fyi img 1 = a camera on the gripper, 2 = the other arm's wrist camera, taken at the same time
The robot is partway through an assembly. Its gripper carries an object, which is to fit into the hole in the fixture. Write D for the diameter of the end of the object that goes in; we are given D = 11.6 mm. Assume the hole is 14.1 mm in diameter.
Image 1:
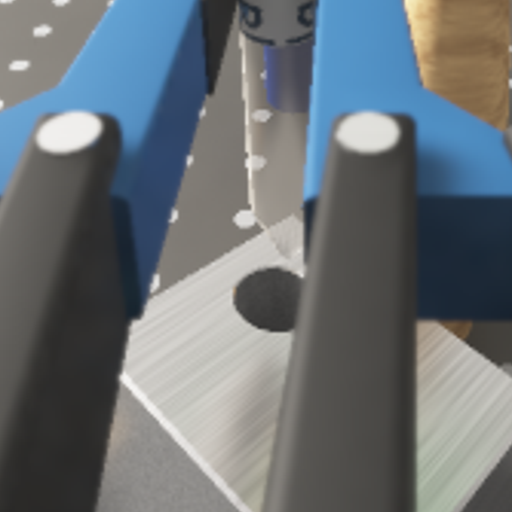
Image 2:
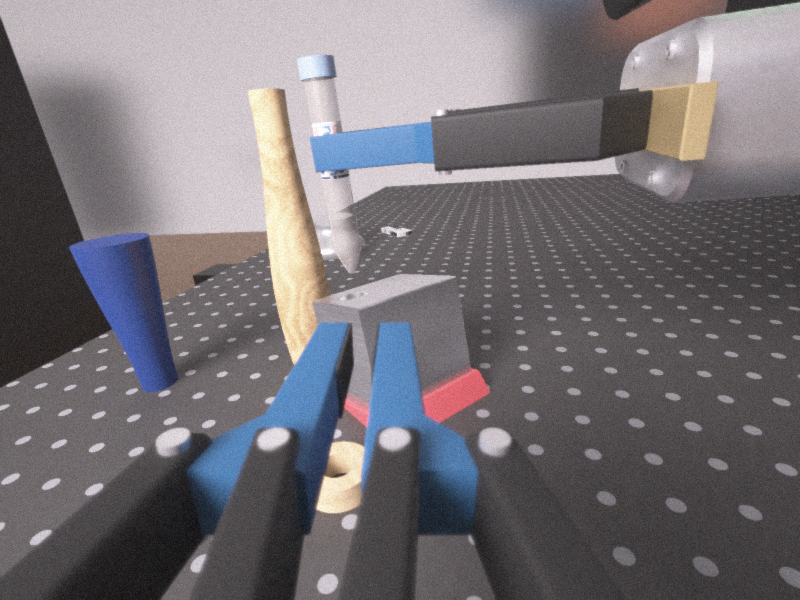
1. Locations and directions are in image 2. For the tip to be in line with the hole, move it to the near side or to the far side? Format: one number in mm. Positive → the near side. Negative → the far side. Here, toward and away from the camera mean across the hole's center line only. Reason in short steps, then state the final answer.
Image 2: tip at x=352, y=272, hole at x=352, y=295
Image 1: tip at x=289, y=251, hole at x=276, y=297
Let g be the gap along the axis, d the offset away from image 2's camera, and s the offset to the right in image 2
s ≈ 2.1 mm
In image 2 it looks 10.7 mm out along the axis: 0.98 g + 0.19 d = 10.7
In image 1 it looks 0.9 mm across the axis (right is positive): 0.91 d + 0.41 s = 0.9
Solving: g = 10.9 mm, d = 0.0 mm
Answer: 0.0
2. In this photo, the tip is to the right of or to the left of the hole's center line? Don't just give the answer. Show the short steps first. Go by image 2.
Tip at x=352, y=272, hole at x=352, y=295
Gap along the axis ≈ 10.9 mm
Pushed straight in, it lands at x=357, y=294
Its miss has a component of 4.5 px right
Scale that way ≈ 2.12 px/mm
Offset = 4.5 / 2.12 = 2.1 mm
Answer: right
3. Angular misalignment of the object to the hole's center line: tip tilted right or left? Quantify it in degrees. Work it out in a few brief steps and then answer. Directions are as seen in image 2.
Tip at x=352, y=272
50 mm back along its center line: x=332, y=160
If it were straight, that would be at x=327, y=161
The difference has a component of 5.1 px right
At about 2.34 px/mm, that's 5.1 / 2.34 = 2.2 mm
Its tail end leans asin(2.2 / 50) = 3° that way, so its tip points left
Answer: left, 3°
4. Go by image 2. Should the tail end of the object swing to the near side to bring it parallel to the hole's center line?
no
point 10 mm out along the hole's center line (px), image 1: x=284, y=247
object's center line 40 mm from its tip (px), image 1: x=281, y=42
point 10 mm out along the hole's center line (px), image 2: x=348, y=275
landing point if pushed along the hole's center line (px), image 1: x=280, y=306
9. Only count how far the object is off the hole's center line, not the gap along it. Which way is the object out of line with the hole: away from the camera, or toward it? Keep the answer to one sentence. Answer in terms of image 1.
It is out of line toward the camera.
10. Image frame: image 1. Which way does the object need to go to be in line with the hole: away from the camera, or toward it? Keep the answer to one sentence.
It needs to go away from the camera.
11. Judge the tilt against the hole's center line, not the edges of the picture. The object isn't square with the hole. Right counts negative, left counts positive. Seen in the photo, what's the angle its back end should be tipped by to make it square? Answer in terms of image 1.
-9°
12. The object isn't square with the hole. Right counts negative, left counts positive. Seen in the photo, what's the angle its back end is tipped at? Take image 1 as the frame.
9°
